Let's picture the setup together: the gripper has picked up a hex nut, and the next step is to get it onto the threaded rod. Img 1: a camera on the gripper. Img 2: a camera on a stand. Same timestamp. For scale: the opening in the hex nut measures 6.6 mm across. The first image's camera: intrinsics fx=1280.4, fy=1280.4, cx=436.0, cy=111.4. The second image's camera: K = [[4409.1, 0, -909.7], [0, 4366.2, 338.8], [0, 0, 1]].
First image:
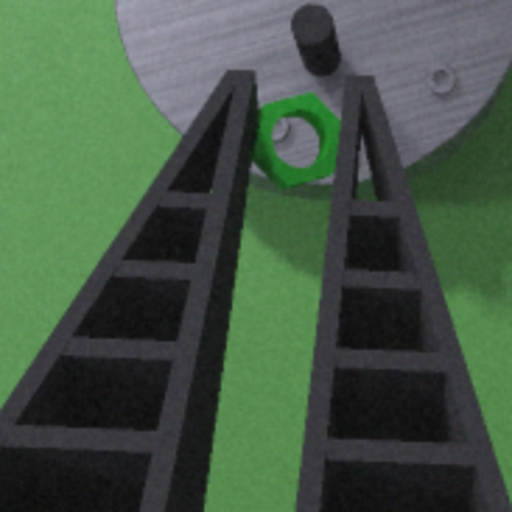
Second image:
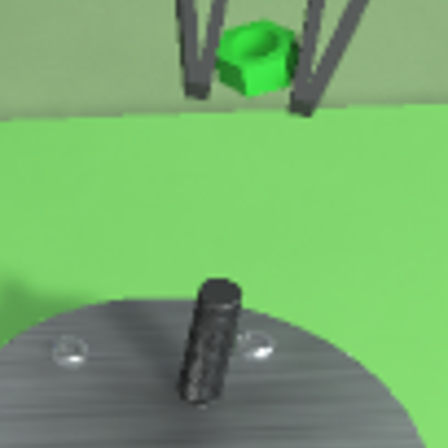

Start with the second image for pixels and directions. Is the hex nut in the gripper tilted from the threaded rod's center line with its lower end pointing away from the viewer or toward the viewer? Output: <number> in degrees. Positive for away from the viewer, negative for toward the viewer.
-0.4

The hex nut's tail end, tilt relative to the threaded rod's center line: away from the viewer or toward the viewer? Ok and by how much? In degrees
0.4° away

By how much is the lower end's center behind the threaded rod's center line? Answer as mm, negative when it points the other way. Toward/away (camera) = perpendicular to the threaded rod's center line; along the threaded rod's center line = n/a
20.6

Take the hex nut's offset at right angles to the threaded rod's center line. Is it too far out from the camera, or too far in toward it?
Too far out from the camera, 20.6 mm.

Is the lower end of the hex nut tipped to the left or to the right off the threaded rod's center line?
right
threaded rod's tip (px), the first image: (311,23)
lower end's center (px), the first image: (291,144)
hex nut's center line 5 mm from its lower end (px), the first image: (300,138)
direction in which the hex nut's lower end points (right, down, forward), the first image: [-0.31, 0.17, 0.94]
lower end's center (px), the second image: (260,73)
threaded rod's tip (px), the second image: (221,291)
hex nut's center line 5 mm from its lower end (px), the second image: (254,44)
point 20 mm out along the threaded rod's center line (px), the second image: (244,182)
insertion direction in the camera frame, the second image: [0.02, 0.71, 0.70]
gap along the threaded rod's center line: 21.8 mm
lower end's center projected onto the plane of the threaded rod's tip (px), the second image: (234,191)
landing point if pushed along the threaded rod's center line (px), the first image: (306,173)

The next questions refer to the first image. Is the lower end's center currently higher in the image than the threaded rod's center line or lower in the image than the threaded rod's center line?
lower

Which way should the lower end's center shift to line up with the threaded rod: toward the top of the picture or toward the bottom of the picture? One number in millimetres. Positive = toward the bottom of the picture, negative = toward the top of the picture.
-20.6

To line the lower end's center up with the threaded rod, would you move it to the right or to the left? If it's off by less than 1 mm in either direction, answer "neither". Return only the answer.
neither
